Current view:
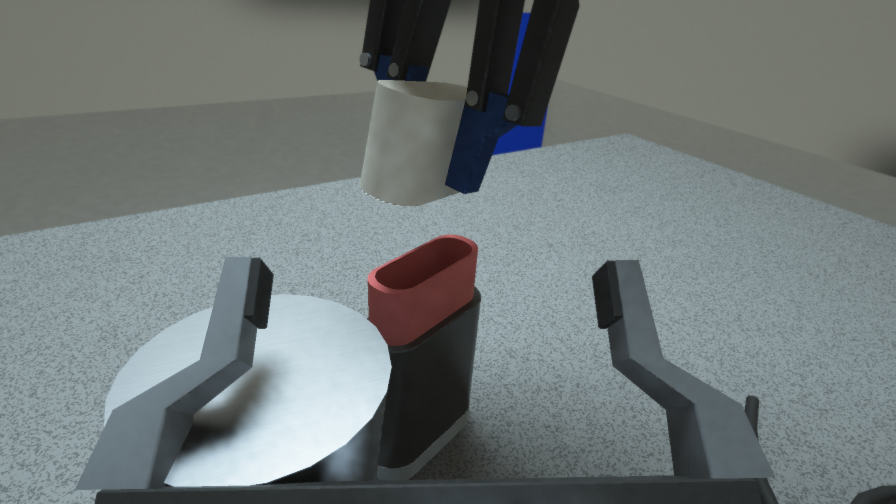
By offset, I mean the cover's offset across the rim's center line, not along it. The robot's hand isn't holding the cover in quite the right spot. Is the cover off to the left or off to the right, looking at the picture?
It's off to the left.
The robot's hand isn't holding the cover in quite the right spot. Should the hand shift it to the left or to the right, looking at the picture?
It should shift it to the right.
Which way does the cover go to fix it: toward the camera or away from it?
Toward the camera, 3 mm.
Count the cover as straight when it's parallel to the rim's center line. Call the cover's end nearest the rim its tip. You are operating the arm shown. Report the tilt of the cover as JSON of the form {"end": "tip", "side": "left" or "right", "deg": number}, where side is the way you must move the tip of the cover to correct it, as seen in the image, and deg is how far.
{"end": "tip", "side": "right", "deg": 10.1}
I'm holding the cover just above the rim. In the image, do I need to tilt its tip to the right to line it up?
Yes
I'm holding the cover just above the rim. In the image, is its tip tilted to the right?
No
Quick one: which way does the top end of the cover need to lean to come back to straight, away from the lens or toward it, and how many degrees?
Toward the lens, 4.3°
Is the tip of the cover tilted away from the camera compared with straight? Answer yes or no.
no
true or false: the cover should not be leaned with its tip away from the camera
false
